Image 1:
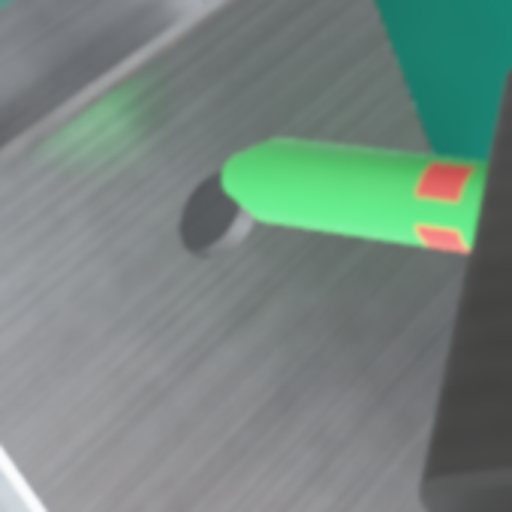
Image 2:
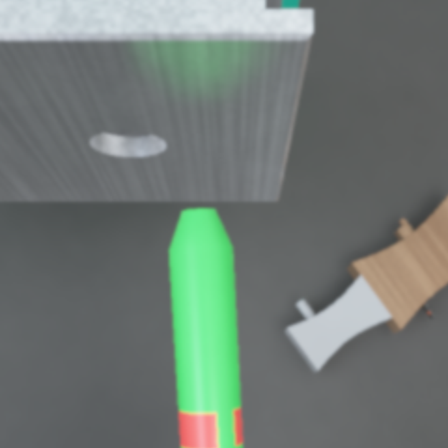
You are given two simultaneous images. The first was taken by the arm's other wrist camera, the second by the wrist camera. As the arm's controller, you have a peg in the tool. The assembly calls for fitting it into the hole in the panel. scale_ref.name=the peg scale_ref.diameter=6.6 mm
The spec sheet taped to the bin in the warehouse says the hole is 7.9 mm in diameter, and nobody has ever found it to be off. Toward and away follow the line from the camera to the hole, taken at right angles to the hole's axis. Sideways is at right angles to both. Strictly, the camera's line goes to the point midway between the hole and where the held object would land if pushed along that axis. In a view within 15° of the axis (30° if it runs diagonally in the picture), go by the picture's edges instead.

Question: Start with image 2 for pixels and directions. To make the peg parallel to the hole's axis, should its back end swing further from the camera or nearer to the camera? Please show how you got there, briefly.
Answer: If it were straight, the peg would be seen about 75° from end-on
It's seen about 86° from end-on
Its back end leans 86 - 75 = 11° further from the camera, so its tip points nearer to the camera
Answer: nearer

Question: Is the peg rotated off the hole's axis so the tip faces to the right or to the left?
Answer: left

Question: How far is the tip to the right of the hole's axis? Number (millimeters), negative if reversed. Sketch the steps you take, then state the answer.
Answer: Tip at x=198, y=210, hole at x=128, y=144
Gap along the axis ≈ 7.0 mm
Pushed straight in, it lands at x=198, y=144
Its miss has a component of 70.7 px to the right
Scale that way ≈ 9.69 px/mm
Offset = 70.7 / 9.69 = 7.3 mm
Answer: 7.3

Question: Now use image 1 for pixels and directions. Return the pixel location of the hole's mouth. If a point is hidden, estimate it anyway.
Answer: x=219, y=213

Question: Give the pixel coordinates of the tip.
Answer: x=238, y=174

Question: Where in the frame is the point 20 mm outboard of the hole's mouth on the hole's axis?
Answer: x=375, y=284

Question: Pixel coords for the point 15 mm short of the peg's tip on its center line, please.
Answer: x=382, y=193

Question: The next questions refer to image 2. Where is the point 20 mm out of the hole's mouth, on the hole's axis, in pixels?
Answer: x=126, y=336

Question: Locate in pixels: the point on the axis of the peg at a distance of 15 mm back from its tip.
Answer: x=206, y=355

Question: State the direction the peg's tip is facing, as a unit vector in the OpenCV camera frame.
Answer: [-0.05, -0.99, -0.13]

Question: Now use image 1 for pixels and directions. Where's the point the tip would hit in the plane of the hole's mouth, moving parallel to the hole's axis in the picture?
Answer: x=186, y=152
